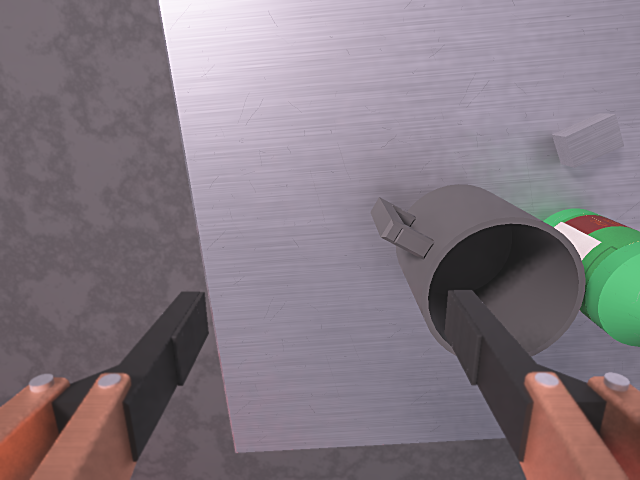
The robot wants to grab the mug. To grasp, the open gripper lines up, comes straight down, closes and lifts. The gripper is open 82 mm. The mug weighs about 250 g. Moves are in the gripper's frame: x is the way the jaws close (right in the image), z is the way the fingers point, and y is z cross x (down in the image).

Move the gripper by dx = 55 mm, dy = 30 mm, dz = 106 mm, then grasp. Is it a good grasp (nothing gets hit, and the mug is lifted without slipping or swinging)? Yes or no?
Yes
